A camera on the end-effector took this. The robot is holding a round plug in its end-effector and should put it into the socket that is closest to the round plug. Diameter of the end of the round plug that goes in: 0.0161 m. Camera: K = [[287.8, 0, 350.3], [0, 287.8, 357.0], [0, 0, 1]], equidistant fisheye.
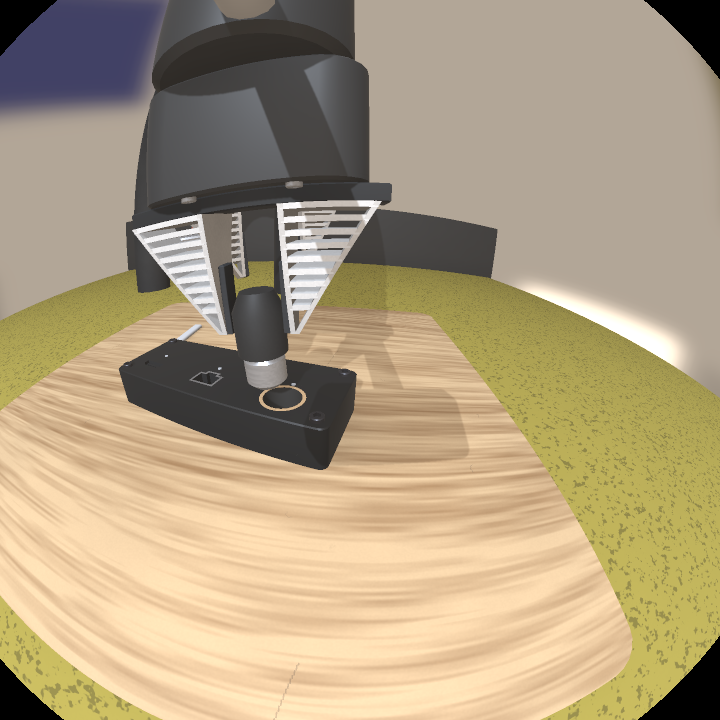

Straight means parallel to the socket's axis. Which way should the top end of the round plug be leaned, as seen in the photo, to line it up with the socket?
Right
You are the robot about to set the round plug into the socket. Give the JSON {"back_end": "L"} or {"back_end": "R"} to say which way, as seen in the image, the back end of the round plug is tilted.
{"back_end": "L"}
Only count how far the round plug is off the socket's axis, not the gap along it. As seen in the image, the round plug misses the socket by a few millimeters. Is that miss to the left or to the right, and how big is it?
To the left, 5 mm
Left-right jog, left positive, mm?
-5 mm
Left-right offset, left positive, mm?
5 mm
